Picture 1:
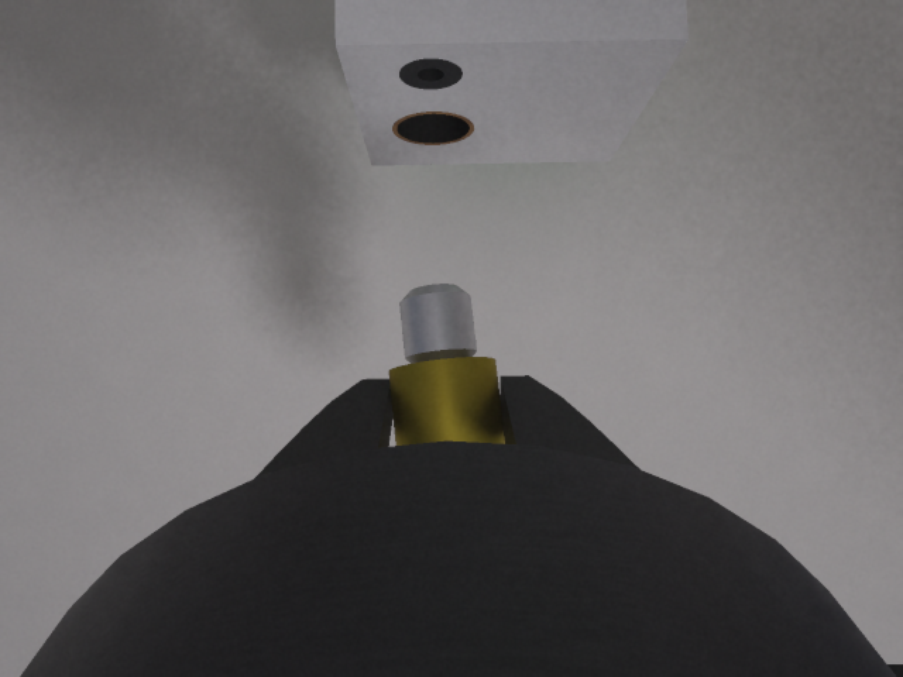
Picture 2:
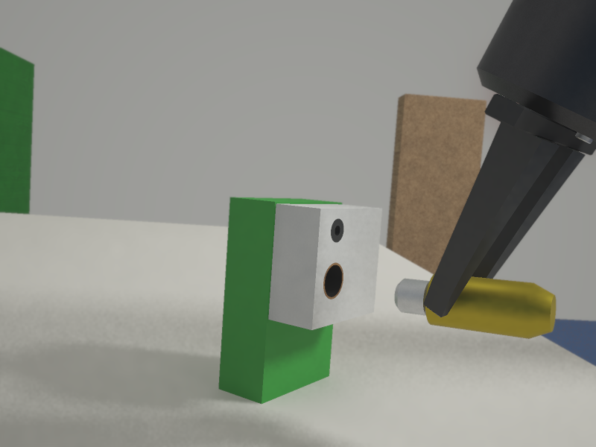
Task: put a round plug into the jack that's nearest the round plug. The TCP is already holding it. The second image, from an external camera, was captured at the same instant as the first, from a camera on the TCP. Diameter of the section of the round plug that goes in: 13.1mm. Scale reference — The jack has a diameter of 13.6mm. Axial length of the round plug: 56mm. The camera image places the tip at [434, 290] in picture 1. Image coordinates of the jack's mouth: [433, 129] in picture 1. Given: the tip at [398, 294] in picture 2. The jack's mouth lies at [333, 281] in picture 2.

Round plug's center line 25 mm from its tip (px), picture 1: [448, 427]
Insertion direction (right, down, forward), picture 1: [-0.02, -0.99, 0.11]
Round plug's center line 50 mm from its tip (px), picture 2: [535, 311]
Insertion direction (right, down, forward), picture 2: [-0.81, -0.10, 0.57]
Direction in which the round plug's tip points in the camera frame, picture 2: [-0.86, -0.06, 0.50]
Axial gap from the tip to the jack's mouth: 30.3 mm
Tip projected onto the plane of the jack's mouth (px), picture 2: [332, 282]
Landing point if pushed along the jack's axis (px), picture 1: [430, 130]
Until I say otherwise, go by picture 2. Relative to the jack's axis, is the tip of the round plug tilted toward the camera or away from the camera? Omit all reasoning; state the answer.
Toward
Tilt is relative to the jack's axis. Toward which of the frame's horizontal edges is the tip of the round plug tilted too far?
Toward the bottom edge
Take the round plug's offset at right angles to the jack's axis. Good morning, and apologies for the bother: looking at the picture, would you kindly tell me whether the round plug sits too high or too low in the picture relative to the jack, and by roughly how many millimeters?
Too low, by 0.6 mm
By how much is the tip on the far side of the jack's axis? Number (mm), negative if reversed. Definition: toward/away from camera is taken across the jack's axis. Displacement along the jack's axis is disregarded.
-0.4
